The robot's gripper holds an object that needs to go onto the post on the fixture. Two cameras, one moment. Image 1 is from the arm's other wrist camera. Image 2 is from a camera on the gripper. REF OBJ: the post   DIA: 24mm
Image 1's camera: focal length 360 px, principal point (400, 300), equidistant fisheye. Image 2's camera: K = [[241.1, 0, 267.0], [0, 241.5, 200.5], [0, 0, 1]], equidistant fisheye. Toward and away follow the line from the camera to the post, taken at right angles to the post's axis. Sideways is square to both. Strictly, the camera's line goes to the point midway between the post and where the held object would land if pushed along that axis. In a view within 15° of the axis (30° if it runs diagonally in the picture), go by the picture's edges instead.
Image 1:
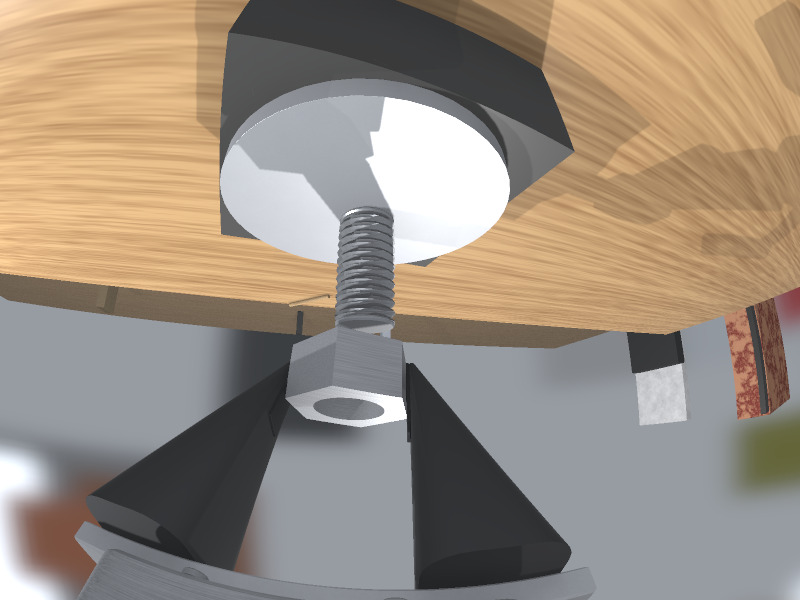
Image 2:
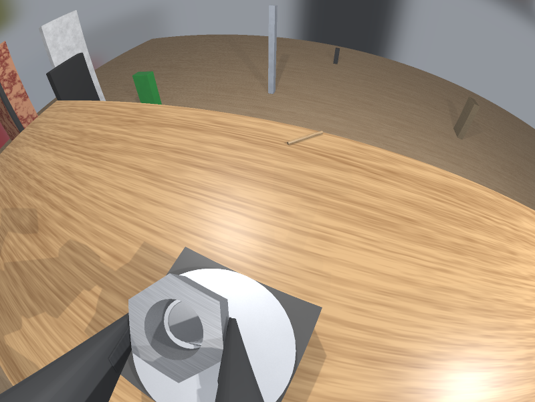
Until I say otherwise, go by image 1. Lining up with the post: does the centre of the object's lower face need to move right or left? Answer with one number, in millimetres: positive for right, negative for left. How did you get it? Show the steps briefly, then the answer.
Leading end at (352, 357), post at (364, 327)
Gap along the axis ≈ 12.2 mm
Pushed straight on, it lands at (352, 325)
Its miss has a component of 11.8 px left
Scale that way ≈ 2.64 px/mm
Offset = 11.8 / 2.64 = 4.5 mm
Answer: 4.5
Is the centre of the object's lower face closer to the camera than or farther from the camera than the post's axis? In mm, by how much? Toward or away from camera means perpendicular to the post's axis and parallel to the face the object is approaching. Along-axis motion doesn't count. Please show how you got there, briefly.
Image 1: leading end at (352, 357), post at (364, 327)
Image 2: leading end at (188, 323), post at (188, 320)
Let g be the gap along the axis, d the offset away from image 1's camera, and s the offset to the right in image 1
s ≈ -4.5 mm
In image 1 it looks 11.1 mm out along the axis: 0.97 g + 0.24 d = 11.1
In image 2 it looks 1.3 mm across the axis (down is positive): -0.95 d + 0.32 s = 1.3
Solving: g = 12.2 mm, d = -2.9 mm
Answer: Closer, 2.9 mm
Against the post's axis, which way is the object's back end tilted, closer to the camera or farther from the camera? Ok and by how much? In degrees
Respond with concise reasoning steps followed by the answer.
If it were straight, the object would be seen about 81° from end-on
It's seen about 64° from end-on
Its back end leans 81 - 64 = 17° closer to the camera, so its leading end points farther from the camera
Answer: Closer, 17°
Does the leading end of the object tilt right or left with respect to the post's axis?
Right
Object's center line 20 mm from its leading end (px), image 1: (348, 408)
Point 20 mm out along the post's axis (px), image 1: (364, 379)
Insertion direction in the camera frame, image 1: [-0.01, -0.95, 0.31]
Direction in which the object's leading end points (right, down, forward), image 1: [0.00, -0.81, 0.58]
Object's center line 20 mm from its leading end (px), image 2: (172, 330)
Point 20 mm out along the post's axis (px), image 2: (175, 311)
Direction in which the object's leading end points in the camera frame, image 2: [-0.01, 0.35, 0.94]
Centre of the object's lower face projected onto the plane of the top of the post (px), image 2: (195, 327)
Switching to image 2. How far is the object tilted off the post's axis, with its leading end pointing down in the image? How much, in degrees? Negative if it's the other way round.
-16
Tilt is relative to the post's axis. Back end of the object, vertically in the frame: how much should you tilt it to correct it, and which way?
16°, up
